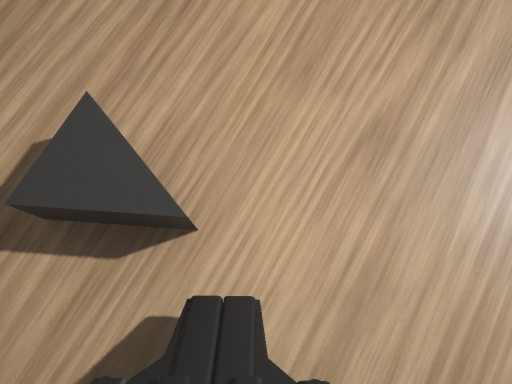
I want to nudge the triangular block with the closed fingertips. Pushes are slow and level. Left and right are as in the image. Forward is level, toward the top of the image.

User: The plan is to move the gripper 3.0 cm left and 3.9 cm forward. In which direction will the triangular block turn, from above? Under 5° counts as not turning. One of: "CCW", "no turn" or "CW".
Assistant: CCW
